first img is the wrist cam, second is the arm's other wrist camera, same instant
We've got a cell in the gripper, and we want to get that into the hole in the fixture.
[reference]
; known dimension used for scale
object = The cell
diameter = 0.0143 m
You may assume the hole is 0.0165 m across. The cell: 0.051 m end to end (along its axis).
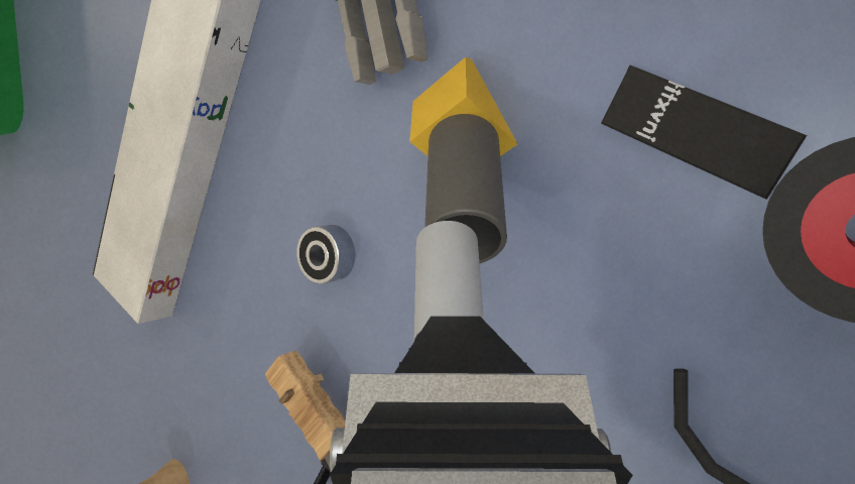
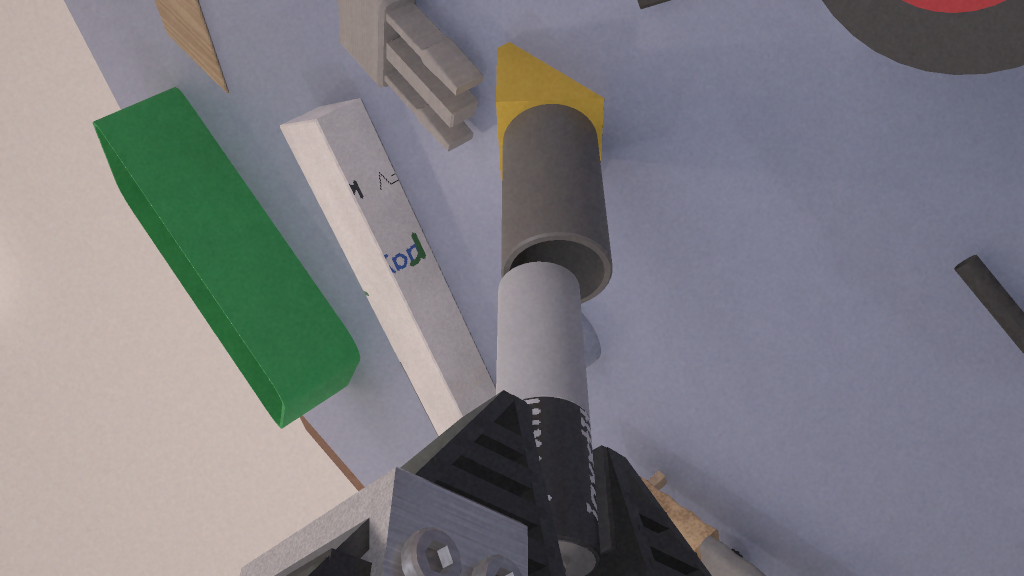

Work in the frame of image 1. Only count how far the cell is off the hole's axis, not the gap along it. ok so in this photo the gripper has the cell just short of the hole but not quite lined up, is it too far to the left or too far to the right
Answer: too far to the left

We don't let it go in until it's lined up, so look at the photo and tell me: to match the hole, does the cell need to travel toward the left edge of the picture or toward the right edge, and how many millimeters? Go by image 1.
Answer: Toward the right edge, 4.4 mm

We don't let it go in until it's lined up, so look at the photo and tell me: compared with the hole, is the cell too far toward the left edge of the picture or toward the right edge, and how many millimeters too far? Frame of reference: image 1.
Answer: Toward the left edge, 4.4 mm

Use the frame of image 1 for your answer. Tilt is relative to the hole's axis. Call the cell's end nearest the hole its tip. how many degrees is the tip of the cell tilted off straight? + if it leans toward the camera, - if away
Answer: -1.5°

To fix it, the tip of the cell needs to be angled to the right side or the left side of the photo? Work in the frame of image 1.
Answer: It needs to be angled to the right side.

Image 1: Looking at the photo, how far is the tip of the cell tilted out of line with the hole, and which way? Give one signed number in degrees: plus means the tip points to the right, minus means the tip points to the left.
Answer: -1.5°

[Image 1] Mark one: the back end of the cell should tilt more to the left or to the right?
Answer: left
